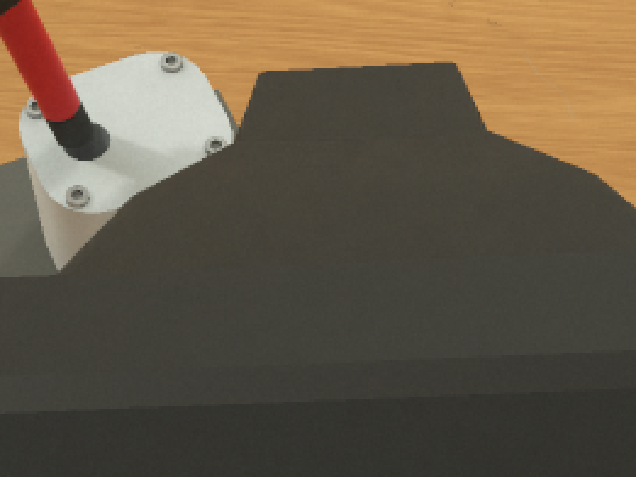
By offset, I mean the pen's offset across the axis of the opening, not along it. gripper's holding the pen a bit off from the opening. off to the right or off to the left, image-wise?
to the left
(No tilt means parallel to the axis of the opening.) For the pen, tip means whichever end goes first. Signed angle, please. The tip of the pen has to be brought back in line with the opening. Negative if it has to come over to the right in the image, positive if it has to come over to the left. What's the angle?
11°
